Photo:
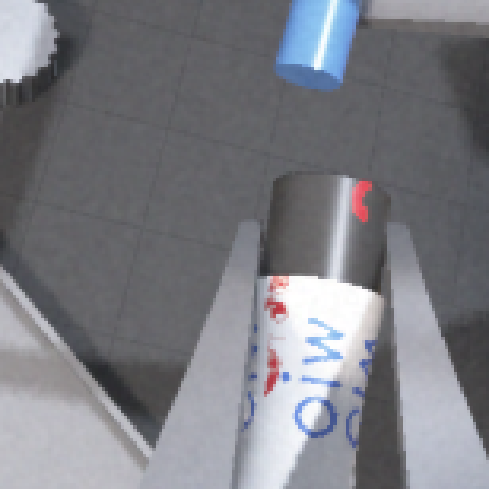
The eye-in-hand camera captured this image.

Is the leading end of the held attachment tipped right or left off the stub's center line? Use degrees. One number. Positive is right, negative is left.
-6

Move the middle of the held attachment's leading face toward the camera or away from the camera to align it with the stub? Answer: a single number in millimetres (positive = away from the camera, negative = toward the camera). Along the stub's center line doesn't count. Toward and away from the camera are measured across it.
-3

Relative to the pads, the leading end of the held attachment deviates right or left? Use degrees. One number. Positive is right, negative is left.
+6

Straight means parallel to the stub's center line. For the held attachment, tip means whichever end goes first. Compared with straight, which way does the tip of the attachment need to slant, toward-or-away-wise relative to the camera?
Toward the camera

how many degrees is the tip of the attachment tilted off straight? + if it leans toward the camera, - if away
-4°

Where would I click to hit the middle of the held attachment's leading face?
(331, 190)

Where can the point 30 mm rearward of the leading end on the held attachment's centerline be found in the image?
(302, 415)

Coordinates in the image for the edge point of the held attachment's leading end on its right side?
(390, 199)

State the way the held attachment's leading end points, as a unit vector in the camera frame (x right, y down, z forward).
[0.14, -0.90, 0.42]

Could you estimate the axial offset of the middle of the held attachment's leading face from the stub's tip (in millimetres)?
14 mm

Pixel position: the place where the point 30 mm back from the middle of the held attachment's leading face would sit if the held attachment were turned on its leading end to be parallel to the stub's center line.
(276, 411)

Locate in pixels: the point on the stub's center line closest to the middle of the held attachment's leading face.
(282, 172)

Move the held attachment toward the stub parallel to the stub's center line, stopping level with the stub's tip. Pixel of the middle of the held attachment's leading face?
(355, 96)
